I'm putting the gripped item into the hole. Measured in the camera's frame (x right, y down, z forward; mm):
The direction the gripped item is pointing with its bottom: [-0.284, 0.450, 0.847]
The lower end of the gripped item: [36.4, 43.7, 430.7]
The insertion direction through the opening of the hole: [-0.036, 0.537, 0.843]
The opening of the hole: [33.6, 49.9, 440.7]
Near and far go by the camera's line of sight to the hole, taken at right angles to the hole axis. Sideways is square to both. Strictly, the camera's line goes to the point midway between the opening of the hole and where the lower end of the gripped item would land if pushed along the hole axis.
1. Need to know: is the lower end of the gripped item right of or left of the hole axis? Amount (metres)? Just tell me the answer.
Right, 0.0023 m
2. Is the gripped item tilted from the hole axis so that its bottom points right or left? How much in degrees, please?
Left, 15°
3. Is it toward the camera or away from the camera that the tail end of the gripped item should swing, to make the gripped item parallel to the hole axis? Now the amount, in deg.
Away, 1°
